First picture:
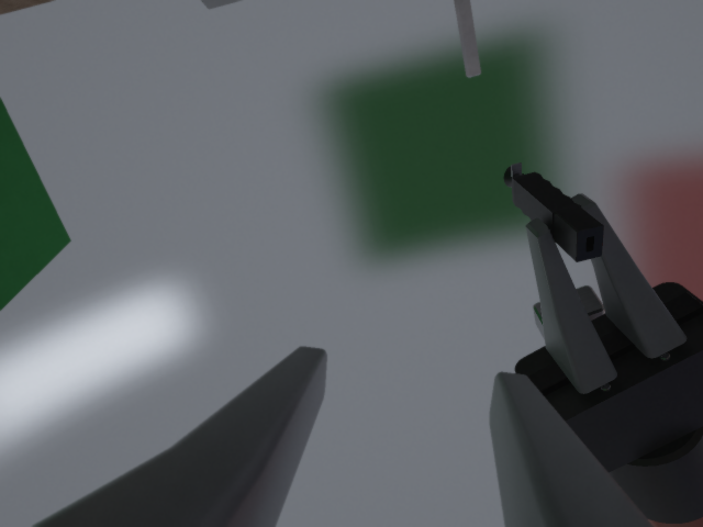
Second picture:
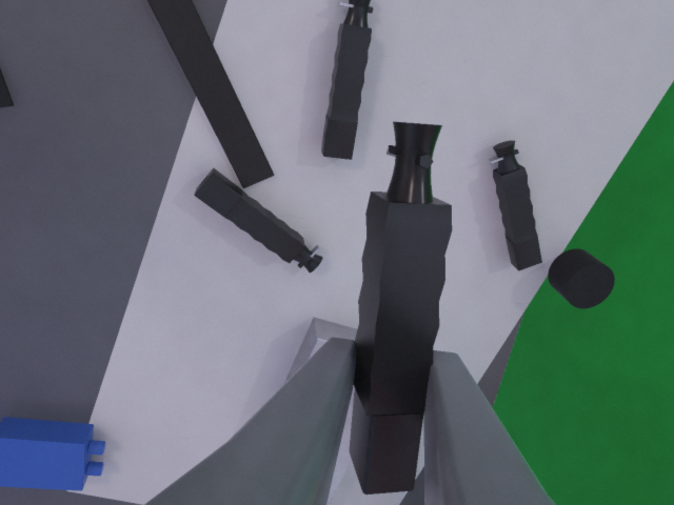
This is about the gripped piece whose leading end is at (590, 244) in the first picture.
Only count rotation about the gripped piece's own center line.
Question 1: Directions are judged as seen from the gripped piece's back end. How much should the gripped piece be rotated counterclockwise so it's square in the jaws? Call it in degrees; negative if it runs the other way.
-20
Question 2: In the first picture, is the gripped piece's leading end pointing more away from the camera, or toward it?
toward
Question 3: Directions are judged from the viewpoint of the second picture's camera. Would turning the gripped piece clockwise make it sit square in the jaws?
yes
